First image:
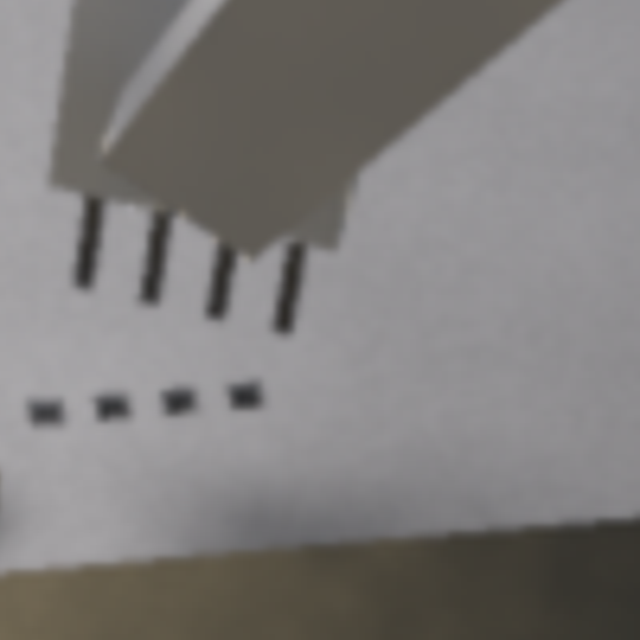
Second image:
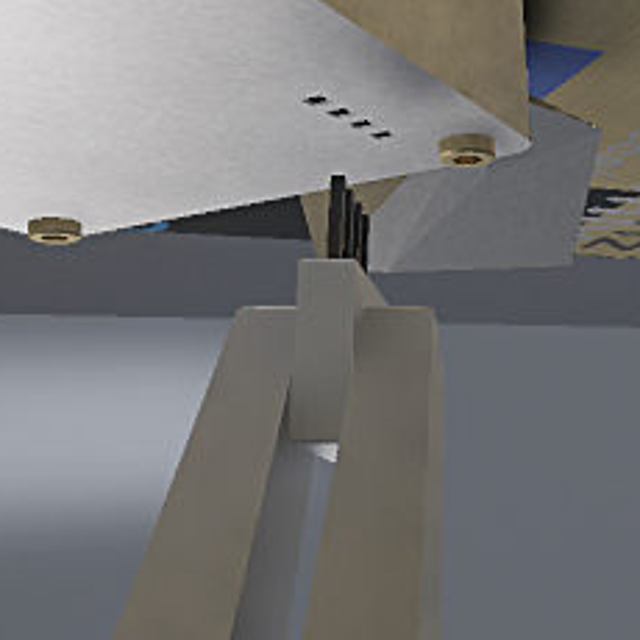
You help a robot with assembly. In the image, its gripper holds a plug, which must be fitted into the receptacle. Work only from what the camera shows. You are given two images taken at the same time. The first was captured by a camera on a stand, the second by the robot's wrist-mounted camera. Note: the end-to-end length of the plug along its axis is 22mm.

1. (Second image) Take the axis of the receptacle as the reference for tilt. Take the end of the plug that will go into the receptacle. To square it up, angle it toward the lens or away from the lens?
Toward the lens
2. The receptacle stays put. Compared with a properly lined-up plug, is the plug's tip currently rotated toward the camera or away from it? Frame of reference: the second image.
The tip is rotated 2° away from the camera.
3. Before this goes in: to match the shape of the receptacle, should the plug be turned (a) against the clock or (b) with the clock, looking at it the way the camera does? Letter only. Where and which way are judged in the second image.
a
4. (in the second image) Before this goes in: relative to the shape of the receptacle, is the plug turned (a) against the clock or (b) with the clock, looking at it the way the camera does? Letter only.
b
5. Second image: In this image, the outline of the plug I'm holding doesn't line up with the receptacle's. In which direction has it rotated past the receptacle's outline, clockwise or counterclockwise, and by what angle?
Clockwise, 21°.
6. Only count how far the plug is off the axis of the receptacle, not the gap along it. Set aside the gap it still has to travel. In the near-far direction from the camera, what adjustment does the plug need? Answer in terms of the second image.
Move it farther from the camera.
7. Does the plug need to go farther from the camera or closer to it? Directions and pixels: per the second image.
Farther from the camera, by 1.6 mm.
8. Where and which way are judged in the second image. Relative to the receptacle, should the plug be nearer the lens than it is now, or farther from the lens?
Farther
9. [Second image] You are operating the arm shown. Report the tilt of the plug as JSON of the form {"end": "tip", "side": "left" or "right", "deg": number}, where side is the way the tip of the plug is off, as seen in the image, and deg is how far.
{"end": "tip", "side": "right", "deg": 4}
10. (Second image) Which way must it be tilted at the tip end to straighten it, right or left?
left
